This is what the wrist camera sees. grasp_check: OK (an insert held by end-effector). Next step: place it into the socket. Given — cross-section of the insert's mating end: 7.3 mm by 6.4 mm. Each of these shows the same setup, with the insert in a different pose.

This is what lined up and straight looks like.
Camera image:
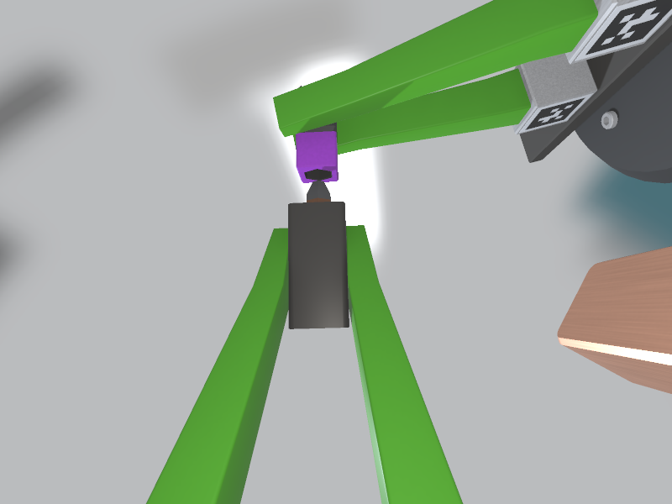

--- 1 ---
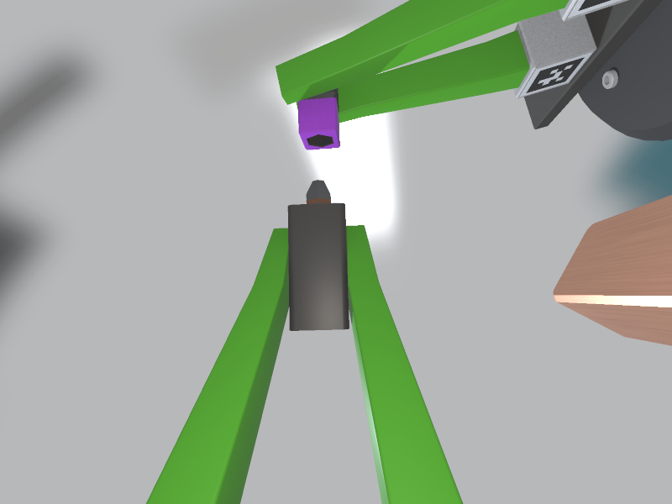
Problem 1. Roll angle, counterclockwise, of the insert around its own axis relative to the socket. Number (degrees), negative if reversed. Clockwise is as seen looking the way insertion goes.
-2.8

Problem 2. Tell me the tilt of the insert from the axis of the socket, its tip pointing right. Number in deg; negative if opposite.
+0.2
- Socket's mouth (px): (320, 141)
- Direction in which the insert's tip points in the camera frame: [-0.03, -0.99, 0.12]

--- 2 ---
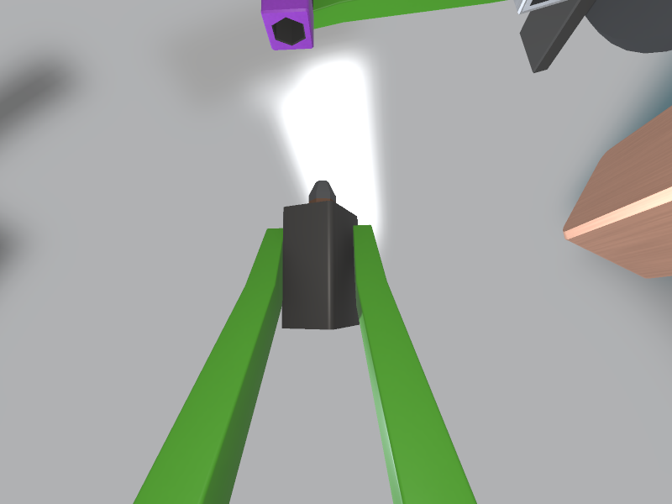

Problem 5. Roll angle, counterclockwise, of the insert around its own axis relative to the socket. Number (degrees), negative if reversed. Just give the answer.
+21.6

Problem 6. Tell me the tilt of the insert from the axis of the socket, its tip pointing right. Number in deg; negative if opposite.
+0.6
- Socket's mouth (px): (289, 32)
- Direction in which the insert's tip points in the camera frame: [-0.01, -0.99, 0.14]

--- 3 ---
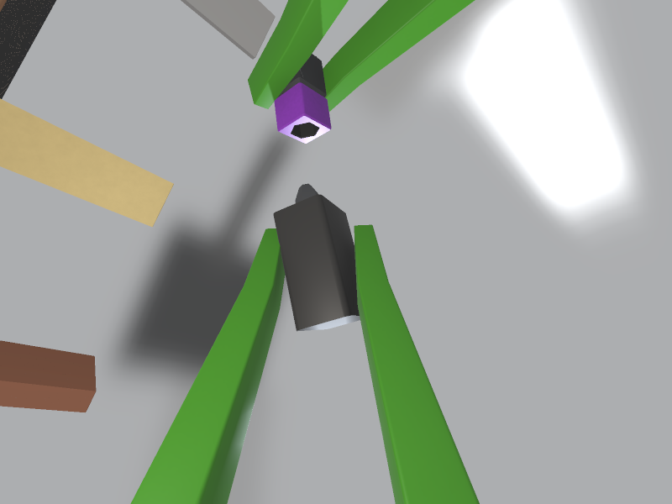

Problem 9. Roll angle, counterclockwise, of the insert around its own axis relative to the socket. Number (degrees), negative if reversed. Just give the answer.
-16.1

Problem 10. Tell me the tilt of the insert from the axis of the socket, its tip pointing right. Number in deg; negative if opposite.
-5.4
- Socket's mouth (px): (305, 130)
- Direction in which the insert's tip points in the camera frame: [-0.23, -0.93, 0.28]

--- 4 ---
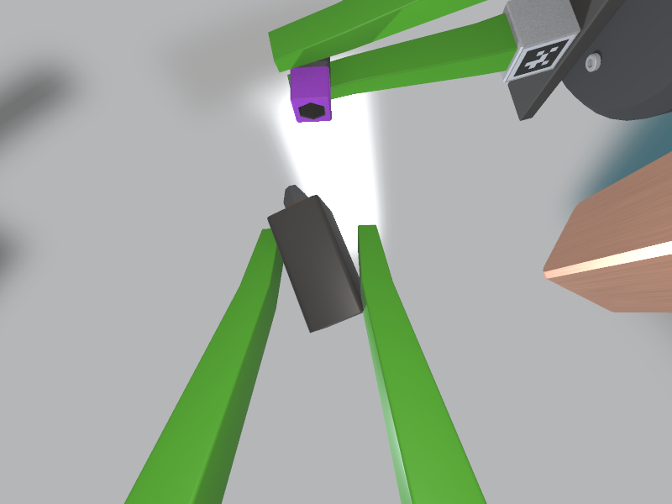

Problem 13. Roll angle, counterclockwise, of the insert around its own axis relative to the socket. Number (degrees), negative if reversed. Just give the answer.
+9.7

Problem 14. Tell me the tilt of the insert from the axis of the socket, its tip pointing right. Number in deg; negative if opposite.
-19.8
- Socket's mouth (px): (312, 111)
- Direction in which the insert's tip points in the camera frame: [-0.37, -0.90, 0.21]

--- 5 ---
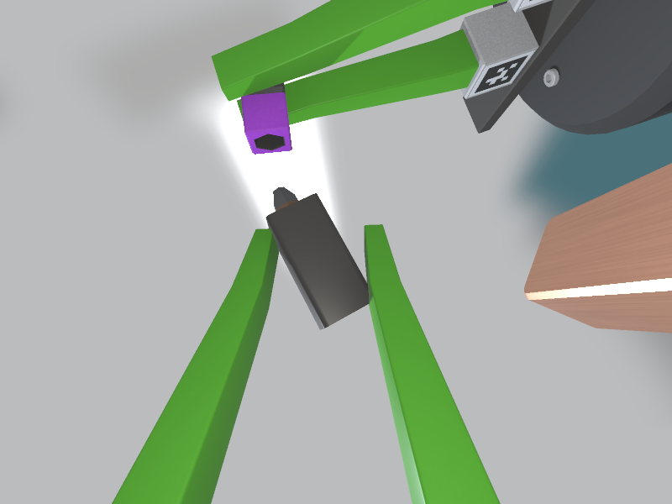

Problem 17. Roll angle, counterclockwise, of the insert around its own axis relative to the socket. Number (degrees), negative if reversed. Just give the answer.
-3.2

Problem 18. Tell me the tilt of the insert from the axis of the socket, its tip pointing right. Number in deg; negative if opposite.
-20.3
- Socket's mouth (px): (270, 142)
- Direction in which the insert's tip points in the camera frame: [-0.48, -0.86, 0.16]
